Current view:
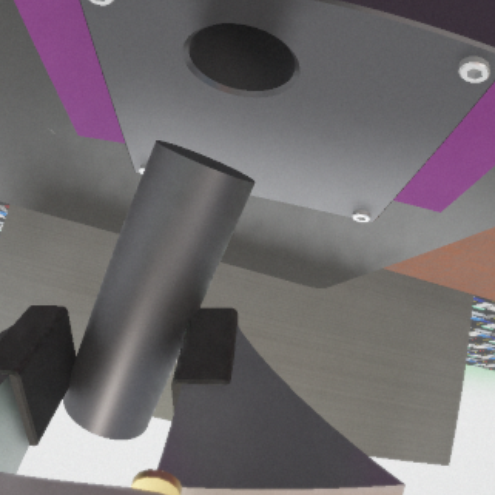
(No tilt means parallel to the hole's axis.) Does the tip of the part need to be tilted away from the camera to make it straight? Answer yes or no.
yes
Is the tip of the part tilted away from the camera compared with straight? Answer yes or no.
no
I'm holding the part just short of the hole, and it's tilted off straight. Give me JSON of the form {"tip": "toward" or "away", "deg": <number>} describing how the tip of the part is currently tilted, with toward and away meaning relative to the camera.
{"tip": "toward", "deg": 30}
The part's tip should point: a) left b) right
a
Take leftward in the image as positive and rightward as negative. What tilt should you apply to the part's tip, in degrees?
9°
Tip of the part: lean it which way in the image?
Left
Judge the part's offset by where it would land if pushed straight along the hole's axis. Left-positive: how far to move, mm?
-1.7 mm
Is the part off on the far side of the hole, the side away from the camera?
Yes
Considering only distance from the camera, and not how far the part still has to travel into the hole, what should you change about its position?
Move it closer to the camera
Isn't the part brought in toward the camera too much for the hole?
No
